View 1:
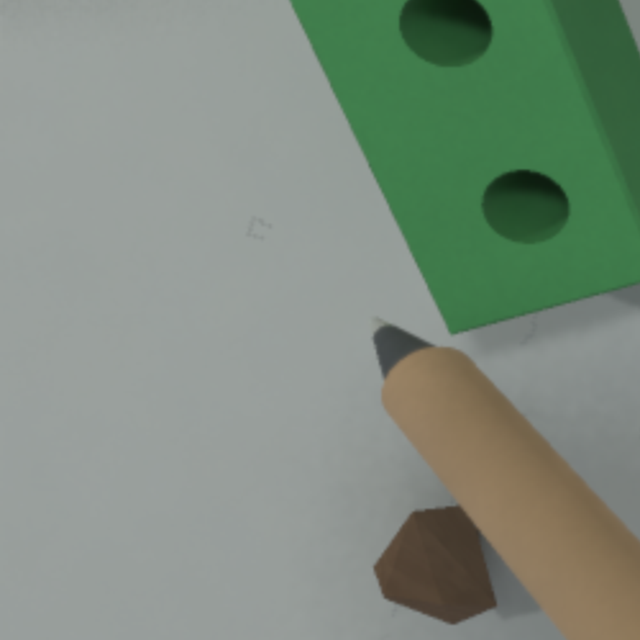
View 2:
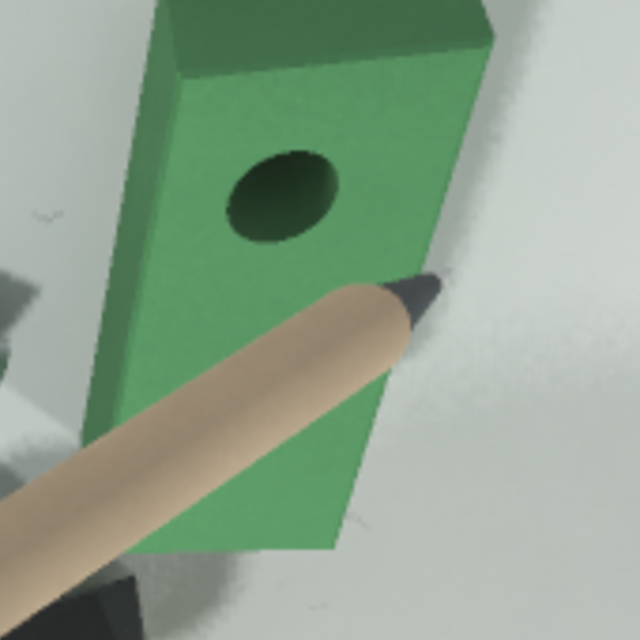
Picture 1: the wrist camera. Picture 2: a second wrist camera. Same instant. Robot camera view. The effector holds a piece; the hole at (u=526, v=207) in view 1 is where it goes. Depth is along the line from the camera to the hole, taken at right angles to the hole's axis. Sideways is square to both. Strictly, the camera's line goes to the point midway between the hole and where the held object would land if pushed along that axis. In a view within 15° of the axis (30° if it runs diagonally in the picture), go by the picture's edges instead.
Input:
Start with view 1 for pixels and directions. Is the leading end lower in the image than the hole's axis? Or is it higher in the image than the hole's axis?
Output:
Lower
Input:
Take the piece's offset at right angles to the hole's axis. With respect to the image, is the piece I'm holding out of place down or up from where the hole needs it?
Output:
down
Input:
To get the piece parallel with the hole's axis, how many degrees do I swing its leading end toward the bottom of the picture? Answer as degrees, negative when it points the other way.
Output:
4
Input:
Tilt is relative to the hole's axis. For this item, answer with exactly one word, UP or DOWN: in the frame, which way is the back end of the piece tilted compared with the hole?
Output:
DOWN
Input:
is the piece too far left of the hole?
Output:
yes
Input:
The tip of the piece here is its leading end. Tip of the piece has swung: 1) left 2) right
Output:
1
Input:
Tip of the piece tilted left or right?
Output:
Left
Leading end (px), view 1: (373, 320)
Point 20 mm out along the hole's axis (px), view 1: (467, 280)
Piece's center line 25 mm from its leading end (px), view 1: (461, 422)
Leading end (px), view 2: (448, 272)
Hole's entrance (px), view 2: (281, 197)
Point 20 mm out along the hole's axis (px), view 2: (304, 310)
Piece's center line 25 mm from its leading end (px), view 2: (305, 366)
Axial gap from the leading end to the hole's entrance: 18.6 mm
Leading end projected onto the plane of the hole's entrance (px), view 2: (417, 166)
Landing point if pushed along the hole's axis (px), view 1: (438, 247)
